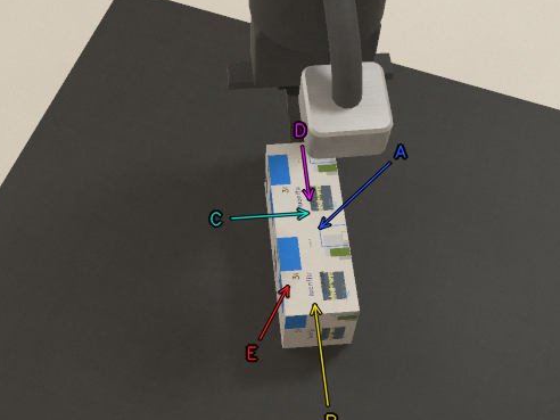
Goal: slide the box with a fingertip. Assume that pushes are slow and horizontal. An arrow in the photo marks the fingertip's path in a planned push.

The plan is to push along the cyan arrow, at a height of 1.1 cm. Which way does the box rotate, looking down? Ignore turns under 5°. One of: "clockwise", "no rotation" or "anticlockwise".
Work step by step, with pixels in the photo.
The push goes from [231, 218] to [307, 213].
In the photo, it goes mostly right.
The center of mass is at [308, 242]. Projected to the push's height, it's at [306, 251].
The push's line passes above the center of mass.
Pushing right, above the center of mass, turns it clockwise.
Answer: clockwise
